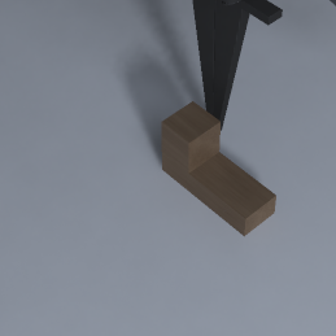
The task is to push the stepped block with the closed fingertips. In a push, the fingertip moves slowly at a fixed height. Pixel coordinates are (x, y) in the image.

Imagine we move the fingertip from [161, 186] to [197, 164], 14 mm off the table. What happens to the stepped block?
It slides, and turns clockwise by about 10° (seen from above).
